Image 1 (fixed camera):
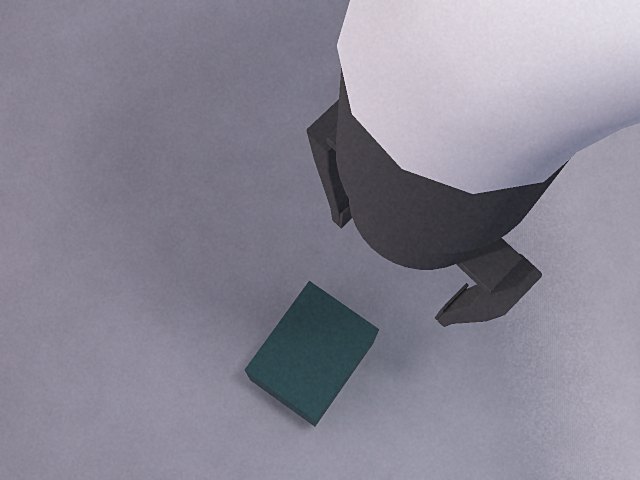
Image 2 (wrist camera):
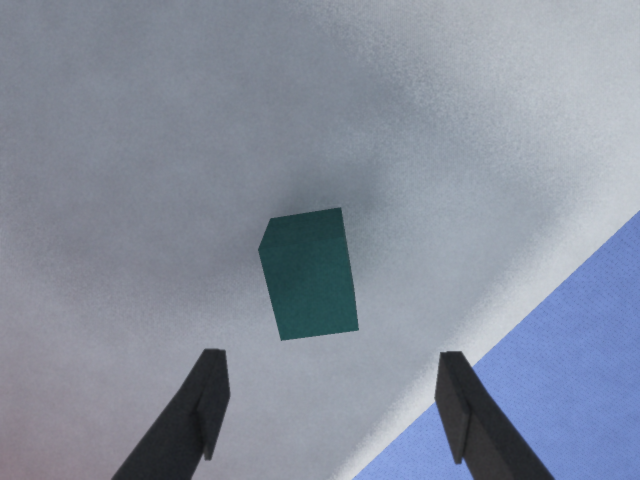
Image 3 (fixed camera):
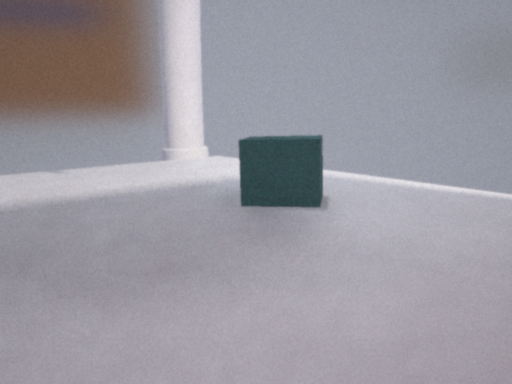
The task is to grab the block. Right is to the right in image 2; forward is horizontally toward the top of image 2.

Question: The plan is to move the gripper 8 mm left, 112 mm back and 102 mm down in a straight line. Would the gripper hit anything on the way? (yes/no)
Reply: no
